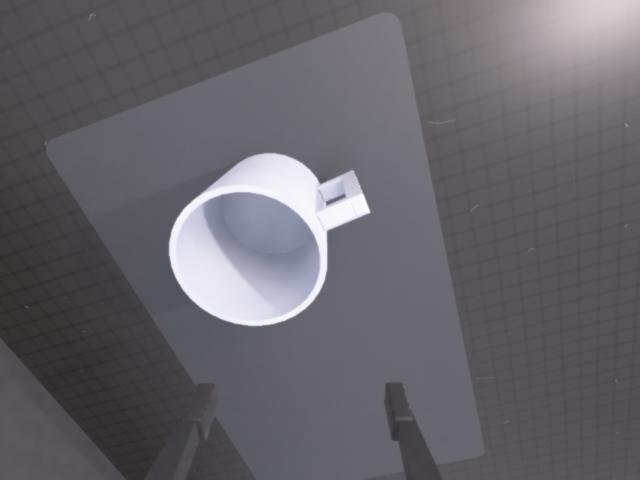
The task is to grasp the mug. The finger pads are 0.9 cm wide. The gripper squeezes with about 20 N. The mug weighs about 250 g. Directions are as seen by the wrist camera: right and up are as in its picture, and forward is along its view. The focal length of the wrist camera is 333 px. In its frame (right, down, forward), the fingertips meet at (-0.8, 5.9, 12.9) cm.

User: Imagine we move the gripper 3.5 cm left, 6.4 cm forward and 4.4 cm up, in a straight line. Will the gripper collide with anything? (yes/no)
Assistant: yes

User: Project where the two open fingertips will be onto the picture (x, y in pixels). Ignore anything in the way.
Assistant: (191, 267) and (303, 266)

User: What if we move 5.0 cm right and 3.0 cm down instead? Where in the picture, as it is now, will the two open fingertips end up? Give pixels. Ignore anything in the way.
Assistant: (346, 469) and (514, 469)

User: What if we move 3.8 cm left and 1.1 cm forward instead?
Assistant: (136, 381) and (290, 380)

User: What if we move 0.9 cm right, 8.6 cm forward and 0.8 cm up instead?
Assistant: (271, 320) and (372, 319)

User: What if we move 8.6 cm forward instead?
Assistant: (258, 332) and (358, 331)

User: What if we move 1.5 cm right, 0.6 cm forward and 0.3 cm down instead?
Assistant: (257, 393) and (418, 393)

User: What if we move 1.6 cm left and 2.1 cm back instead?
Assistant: (146, 423) and (346, 423)

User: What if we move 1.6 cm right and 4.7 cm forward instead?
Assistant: (275, 352) and (398, 351)
